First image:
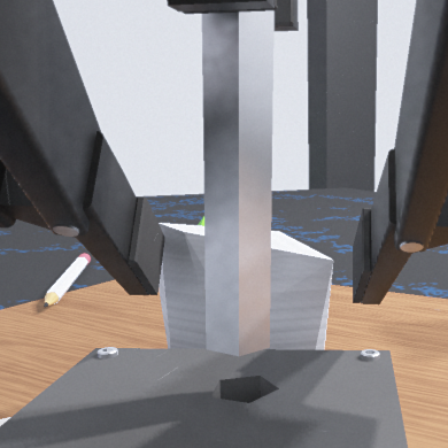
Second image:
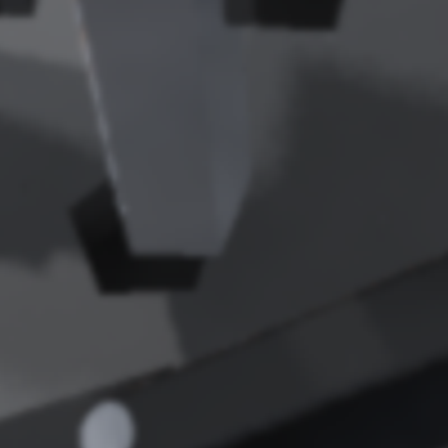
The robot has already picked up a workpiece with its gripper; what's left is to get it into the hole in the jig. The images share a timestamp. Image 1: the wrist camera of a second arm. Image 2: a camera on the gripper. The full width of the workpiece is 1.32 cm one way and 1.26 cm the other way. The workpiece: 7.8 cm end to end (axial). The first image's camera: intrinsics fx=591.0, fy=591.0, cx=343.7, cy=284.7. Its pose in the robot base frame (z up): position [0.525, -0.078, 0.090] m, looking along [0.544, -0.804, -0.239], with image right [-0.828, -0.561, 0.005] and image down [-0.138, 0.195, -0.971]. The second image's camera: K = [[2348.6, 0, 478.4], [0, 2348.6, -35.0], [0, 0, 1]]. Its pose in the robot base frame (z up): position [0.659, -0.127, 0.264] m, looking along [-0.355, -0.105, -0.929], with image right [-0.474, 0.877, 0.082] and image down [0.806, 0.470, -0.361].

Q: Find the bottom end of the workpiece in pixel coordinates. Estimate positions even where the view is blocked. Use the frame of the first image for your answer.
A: (237, 345)
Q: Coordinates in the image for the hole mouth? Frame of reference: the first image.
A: (243, 388)
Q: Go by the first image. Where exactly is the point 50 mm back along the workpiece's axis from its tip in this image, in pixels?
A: (237, 102)
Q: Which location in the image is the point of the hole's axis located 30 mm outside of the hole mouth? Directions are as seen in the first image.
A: (238, 258)
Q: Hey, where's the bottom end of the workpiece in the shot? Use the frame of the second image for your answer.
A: (179, 196)
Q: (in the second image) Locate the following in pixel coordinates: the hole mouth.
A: (145, 229)
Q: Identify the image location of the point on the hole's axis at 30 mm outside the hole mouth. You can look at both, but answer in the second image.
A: (128, 141)
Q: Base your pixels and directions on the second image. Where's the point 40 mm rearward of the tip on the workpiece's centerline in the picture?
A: (157, 43)
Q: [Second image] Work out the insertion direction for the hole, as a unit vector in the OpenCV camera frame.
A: [-0.08, 0.36, 0.93]
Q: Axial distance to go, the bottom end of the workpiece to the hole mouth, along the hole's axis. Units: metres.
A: 0.012 m
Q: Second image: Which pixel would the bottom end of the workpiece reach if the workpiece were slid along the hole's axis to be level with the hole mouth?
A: (184, 228)
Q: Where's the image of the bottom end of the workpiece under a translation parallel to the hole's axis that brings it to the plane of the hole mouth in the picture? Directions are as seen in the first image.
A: (239, 395)
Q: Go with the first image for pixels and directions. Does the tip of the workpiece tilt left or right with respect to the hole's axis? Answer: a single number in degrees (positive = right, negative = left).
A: -2
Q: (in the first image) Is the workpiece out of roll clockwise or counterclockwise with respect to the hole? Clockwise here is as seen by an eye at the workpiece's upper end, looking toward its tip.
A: Clockwise
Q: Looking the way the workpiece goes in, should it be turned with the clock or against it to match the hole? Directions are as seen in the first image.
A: Against it
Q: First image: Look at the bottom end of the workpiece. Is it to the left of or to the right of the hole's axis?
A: Left
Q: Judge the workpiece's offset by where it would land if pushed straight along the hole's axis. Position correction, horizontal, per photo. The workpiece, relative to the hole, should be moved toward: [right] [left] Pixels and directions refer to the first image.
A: Right
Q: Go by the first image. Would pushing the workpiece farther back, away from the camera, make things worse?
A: No
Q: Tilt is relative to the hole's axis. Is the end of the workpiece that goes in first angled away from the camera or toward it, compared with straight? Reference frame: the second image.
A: toward
